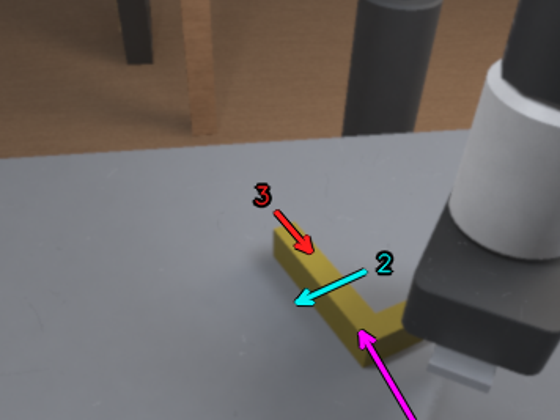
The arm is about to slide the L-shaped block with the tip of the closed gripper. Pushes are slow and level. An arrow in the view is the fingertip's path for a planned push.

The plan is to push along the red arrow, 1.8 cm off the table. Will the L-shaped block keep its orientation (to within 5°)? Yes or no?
Yes
